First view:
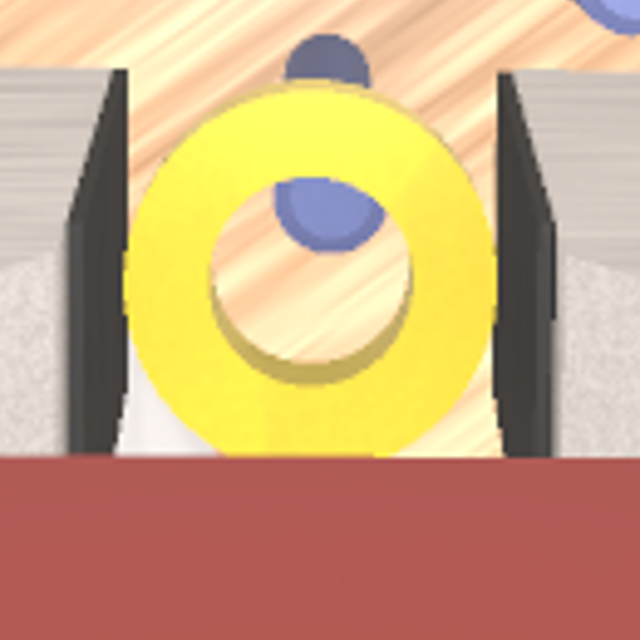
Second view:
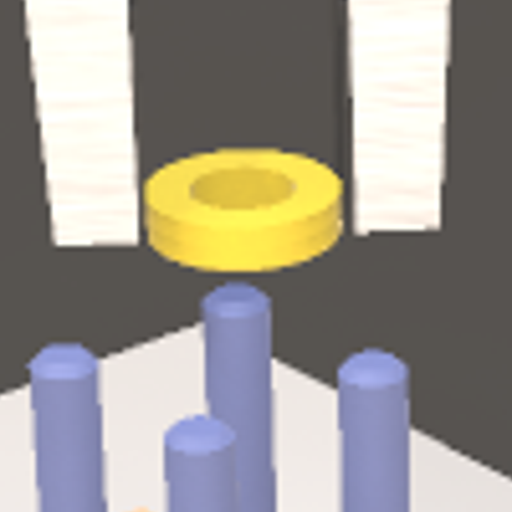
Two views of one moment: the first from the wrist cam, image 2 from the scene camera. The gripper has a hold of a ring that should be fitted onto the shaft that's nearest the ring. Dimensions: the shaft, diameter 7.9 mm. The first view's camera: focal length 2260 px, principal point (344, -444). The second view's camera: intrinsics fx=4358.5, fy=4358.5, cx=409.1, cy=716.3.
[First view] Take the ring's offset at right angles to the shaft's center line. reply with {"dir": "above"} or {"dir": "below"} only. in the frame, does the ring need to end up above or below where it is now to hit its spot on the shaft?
{"dir": "above"}
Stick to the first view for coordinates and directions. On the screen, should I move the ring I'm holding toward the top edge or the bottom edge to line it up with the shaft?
top
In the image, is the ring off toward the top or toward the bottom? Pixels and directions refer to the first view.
Bottom
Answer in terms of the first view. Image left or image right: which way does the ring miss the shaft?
Image left
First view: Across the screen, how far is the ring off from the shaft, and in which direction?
1.3 mm to the left
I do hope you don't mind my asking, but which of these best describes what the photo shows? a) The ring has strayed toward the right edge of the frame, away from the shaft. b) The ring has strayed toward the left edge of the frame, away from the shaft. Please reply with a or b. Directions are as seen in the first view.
b
